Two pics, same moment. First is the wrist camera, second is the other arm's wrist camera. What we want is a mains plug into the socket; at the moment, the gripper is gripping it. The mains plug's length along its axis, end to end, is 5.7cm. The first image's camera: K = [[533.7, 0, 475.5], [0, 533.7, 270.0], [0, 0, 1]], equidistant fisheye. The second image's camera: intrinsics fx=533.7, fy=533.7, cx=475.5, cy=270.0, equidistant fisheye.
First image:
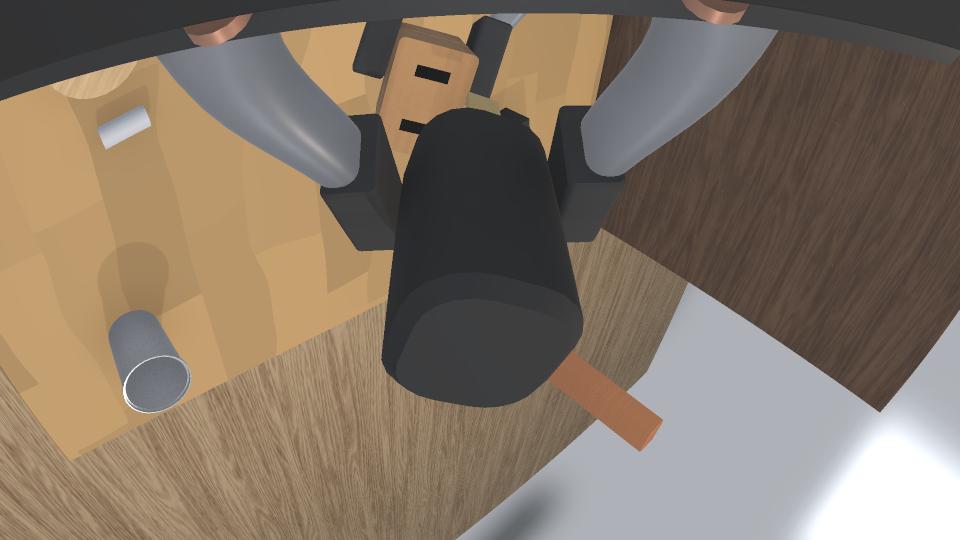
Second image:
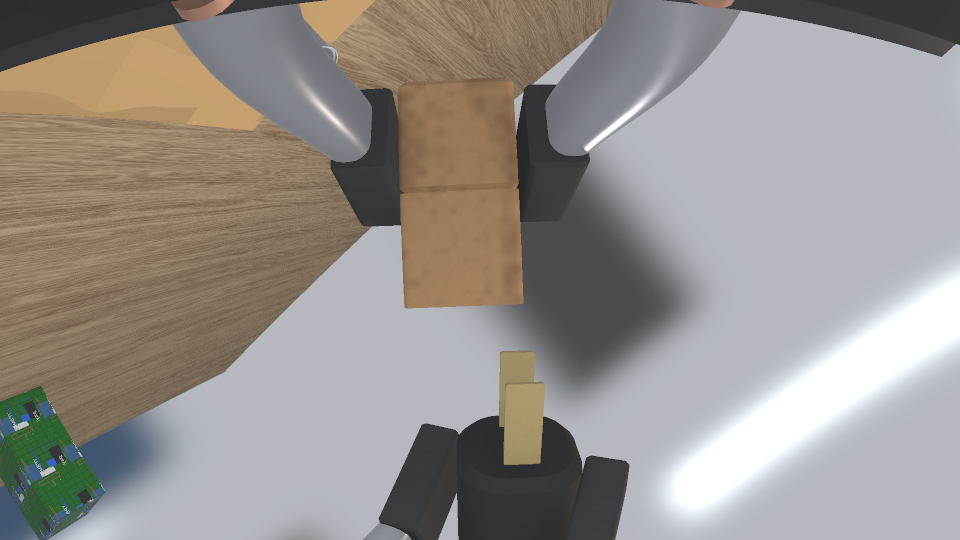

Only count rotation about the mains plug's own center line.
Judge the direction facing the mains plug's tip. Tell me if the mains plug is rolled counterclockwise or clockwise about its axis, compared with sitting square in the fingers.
Counterclockwise

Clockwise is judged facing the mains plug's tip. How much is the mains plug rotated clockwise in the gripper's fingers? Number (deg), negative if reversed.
-23
